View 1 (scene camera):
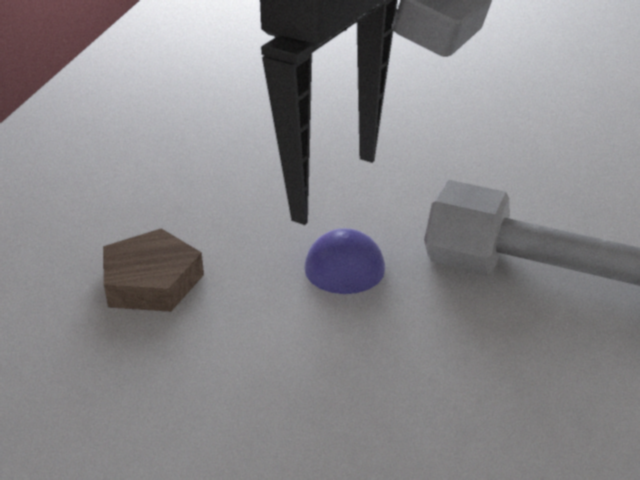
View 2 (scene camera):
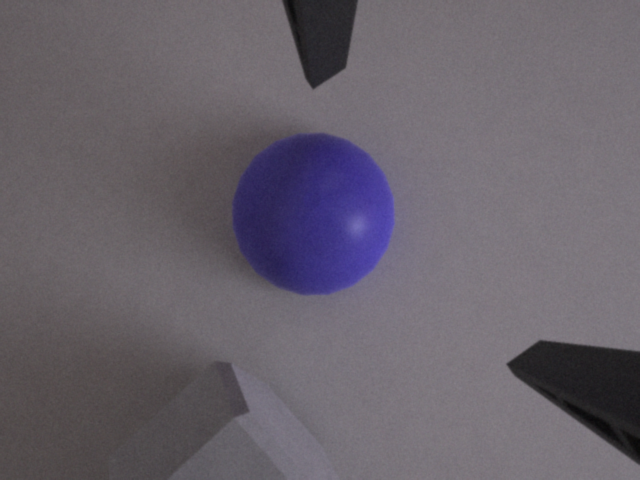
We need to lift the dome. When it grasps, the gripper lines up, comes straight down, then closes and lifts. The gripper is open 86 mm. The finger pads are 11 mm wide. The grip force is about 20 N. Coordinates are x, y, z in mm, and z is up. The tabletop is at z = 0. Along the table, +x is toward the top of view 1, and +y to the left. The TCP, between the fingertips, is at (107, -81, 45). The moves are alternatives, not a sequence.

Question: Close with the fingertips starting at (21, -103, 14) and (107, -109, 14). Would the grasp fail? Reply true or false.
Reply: true

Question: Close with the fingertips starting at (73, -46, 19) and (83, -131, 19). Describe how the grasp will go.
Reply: It slips out of the fingers as they lift.

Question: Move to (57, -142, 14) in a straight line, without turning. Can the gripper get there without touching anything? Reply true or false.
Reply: false
